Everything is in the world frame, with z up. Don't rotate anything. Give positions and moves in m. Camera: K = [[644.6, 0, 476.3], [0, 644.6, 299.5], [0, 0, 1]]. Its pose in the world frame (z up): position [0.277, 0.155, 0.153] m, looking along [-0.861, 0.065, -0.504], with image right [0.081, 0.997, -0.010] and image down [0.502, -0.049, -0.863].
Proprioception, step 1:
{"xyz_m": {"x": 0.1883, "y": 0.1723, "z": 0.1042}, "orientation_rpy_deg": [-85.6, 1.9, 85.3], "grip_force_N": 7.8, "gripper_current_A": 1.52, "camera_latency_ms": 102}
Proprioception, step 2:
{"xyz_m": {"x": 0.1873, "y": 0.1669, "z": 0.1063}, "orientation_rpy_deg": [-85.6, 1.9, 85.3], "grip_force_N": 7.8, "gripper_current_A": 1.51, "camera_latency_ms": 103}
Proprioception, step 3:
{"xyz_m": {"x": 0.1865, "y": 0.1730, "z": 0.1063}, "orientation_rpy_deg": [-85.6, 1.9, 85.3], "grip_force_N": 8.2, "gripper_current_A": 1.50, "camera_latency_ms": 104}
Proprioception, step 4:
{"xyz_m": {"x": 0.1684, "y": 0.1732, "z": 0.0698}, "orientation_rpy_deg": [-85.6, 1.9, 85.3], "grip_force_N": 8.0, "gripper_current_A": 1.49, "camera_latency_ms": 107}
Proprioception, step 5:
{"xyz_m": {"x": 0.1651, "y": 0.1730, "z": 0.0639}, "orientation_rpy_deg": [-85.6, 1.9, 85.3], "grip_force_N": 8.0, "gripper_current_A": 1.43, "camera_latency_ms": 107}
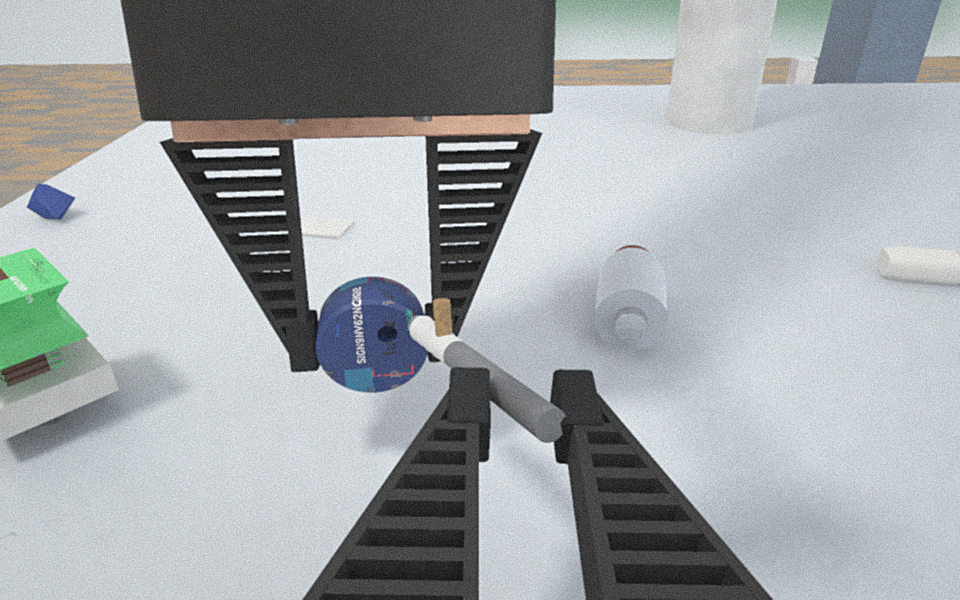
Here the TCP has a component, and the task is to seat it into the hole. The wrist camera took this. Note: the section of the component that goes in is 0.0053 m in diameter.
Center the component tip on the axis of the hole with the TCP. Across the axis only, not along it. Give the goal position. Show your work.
Now at {"x": 0.1651, "y": 0.1730, "z": 0.0639}
Move by {"x": 0.0007, "y": -0.0085, "z": -0.0052}
x: 0.1651 + 0.0007 = 0.1658
y: 0.1730 - 0.0085 = 0.1645
z: 0.0639 - 0.0052 = 0.0587
So: {"x": 0.1658, "y": 0.1645, "z": 0.0587}

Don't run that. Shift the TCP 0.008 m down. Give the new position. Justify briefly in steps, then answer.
Now at {"x": 0.1651, "y": 0.1730, "z": 0.0639}
Move by {"x": 0.0000, "y": 0.0000, "z": -0.0080}
x: 0.1651 + 0.0000 = 0.1651
y: 0.1730 + 0.0000 = 0.1730
z: 0.0639 - 0.0080 = 0.0559
So: {"x": 0.1651, "y": 0.1730, "z": 0.0559}

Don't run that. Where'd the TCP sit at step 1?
{"x": 0.1883, "y": 0.1723, "z": 0.1042}
